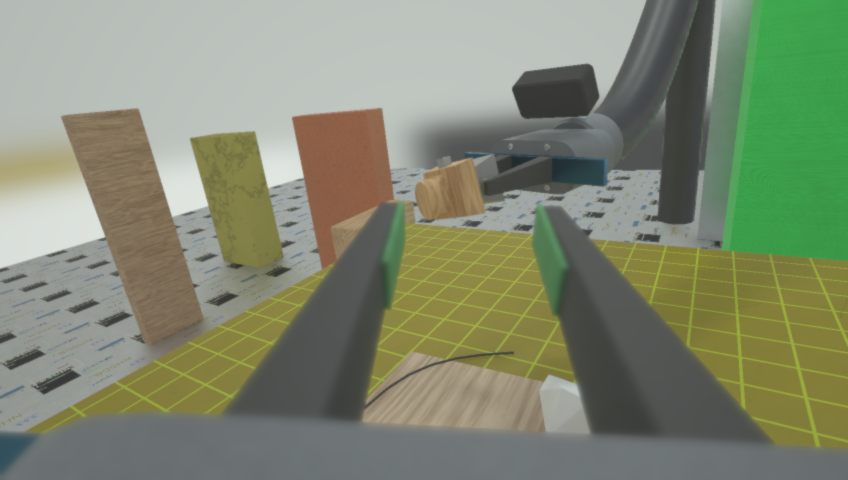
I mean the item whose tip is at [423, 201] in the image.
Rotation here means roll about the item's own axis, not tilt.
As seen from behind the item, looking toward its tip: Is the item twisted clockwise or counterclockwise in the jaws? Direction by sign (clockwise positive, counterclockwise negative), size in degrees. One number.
13
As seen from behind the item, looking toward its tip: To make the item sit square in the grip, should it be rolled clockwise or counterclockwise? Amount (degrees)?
13° counterclockwise
